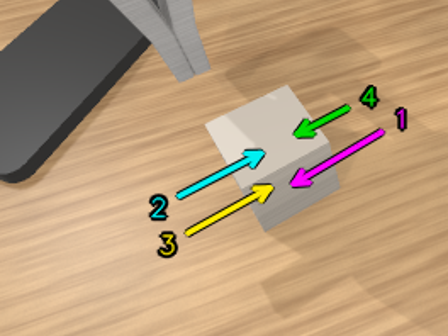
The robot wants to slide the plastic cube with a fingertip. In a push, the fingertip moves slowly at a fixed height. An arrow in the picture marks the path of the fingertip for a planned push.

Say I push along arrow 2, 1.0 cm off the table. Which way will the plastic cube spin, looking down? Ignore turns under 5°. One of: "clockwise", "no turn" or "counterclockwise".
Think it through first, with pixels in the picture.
The push goes from (179, 196) to (261, 153).
In the picture, it goes mostly right.
The center of mass is at (276, 157). Projected to the push's height, it's at (280, 168).
The push's line passes above the center of mass.
Pushing right, above the center of mass, turns it clockwise.
Answer: clockwise
